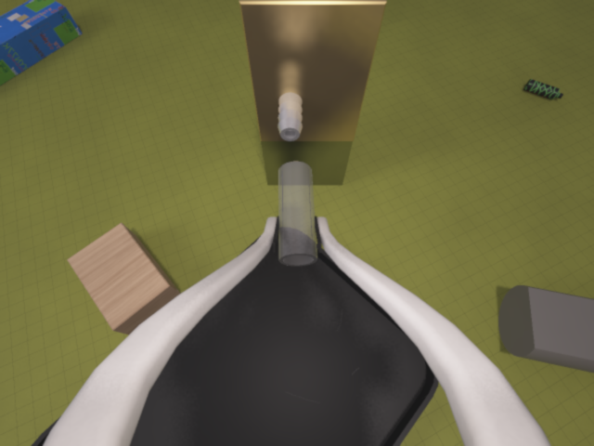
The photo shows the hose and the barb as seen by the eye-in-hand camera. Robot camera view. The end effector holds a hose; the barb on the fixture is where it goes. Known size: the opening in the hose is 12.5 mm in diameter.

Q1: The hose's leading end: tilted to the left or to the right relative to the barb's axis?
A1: left

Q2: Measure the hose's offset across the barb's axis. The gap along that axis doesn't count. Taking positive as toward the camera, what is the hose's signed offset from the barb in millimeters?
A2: -3.2 mm

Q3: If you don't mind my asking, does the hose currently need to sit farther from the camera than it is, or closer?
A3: closer
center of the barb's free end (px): [290, 134]
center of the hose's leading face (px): [295, 171]
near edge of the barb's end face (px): [289, 127]
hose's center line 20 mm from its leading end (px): [296, 208]
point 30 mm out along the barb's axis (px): [289, 186]
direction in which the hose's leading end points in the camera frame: [-0.03, -0.90, 0.44]
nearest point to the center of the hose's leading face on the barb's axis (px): [289, 167]
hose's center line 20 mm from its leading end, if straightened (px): [295, 208]
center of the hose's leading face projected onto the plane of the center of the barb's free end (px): [295, 139]
